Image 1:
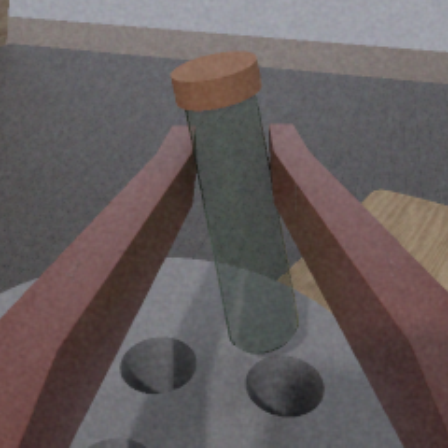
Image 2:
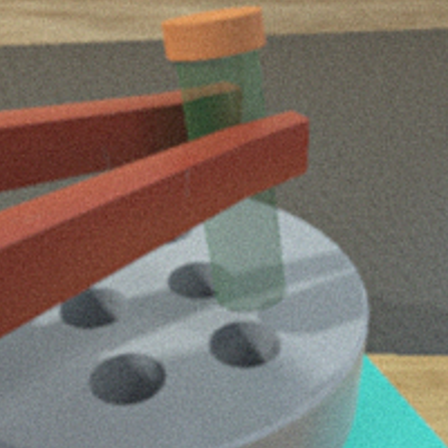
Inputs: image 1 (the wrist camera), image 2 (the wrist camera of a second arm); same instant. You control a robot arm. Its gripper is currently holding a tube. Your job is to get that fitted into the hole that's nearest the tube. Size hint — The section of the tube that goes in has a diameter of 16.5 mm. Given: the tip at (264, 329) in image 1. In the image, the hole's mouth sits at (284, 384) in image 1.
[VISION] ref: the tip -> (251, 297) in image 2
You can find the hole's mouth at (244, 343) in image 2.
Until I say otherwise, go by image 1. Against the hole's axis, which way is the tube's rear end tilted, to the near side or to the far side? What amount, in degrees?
Near side, 1 degree
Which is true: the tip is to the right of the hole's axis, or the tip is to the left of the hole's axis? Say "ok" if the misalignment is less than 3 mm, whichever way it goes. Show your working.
Tip at (264, 329), hole at (284, 384)
Gap along the axis ≈ 8.6 mm
Pushed straight in, it lands at (263, 366)
Its miss has a component of 22.1 px left
Scale that way ≈ 4.47 px/mm
Offset = 22.1 / 4.47 = 4.9 mm
Answer: Left
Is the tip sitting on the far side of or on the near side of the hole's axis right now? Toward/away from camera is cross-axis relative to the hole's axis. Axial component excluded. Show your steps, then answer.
Image 1: tip at (264, 329), hole at (284, 384)
Image 2: tip at (251, 297), hole at (244, 343)
Let g be the gap along the axis, d the offset away from image 1's camera, and s the offset to the right in image 1
s ≈ -4.9 mm
In image 1 it looks 9.7 mm out along the axis: 0.79 g + 0.62 d + 0.01 s = 9.7
In image 2 it looks 1.7 mm across the axis (right is positive): 0.86 d + 0.5 s = 1.7
Solving: g = 8.6 mm, d = 4.8 mm
Answer: Far side
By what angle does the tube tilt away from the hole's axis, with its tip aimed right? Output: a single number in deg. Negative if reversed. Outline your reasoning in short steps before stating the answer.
Tip at (264, 329)
50 mm back along its center line: (223, 115)
If it were straight, that would be at (270, 111)
The difference has a component of 46.5 px left
At about 4.4 px/mm, that's 46.5 / 4.4 = 10.6 mm
Its rear end leans asin(10.6 / 50) = 12° that way, so its tip points right
Answer: 12
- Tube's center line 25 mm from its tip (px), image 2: (237, 196)
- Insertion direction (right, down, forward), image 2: [0.01, 0.77, 0.64]
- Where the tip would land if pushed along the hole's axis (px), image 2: (251, 325)
